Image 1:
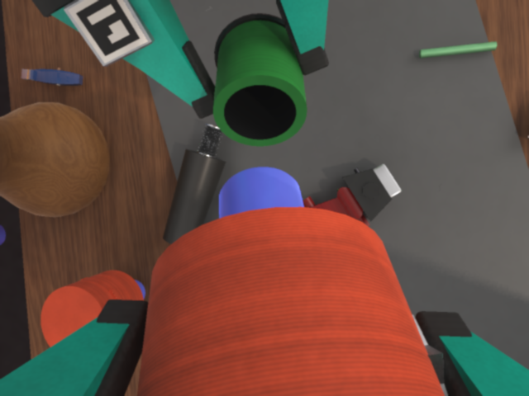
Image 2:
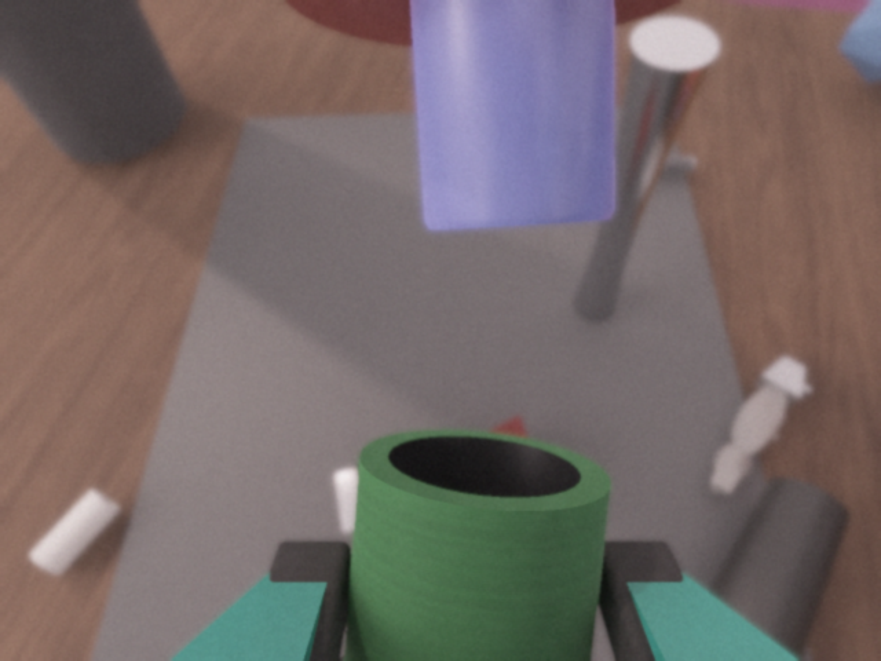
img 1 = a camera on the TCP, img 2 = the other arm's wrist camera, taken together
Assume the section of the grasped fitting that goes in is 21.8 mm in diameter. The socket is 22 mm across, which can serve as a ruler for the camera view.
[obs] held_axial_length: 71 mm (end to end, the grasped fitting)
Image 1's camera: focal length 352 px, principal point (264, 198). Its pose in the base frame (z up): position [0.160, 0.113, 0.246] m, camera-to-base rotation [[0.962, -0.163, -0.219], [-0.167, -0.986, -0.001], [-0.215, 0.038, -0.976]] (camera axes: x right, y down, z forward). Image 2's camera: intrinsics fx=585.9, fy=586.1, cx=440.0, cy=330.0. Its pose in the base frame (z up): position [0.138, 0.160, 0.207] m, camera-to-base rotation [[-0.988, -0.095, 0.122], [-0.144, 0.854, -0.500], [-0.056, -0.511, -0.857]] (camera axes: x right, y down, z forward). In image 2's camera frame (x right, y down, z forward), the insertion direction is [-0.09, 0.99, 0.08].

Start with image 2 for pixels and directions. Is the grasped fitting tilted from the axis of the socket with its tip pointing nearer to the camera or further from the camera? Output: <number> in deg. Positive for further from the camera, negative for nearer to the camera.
7

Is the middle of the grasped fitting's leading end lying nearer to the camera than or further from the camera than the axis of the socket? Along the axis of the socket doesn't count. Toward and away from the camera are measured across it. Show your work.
Image 2: tip at (517, 224), socket at (483, 461)
Image 1: tip at (259, 195), socket at (260, 114)
Let g be the gap along the axis, d the offset away from image 2's camera, and s the offset to the right in image 2
s ≈ 1.4 mm
In image 2 it looks 27.2 mm out along the axis: 0.96 g + 0.29 d = 27.2
In image 1 it looks 21.2 mm out along the axis: 0.68 g + 0.7 d + 0.22 s = 21.2
Solving: g = 27.3 mm, d = 3.3 mm
=> further

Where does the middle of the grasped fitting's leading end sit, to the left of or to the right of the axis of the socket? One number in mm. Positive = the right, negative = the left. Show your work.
Tip at (517, 224), socket at (483, 461)
Gap along the axis ≈ 27.5 mm
Pushed straight in, it lands at (495, 455)
Its miss has a component of 11.6 px to the right
Scale that way ≈ 8.55 px/mm
Offset = 11.6 / 8.55 = 1.4 mm
=> 1.4

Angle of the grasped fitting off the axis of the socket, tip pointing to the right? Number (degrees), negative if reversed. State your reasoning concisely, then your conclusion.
Tip at (517, 224)
20 mm back along its center line: (511, 40)
If it were straight, that would be at (534, 47)
The difference has a component of 23.5 px to the left
At about 8.99 px/mm, that's 23.5 / 8.99 = 2.6 mm
Its back end leans asin(2.6 / 20) = 7° that way, so its tip points to the right
=> 7
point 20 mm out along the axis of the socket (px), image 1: (260, 165)
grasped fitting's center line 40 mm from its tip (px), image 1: (279, 346)
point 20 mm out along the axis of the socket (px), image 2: (499, 288)
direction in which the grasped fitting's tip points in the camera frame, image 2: [0.06, 0.98, 0.18]
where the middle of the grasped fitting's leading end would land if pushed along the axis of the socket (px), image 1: (259, 122)
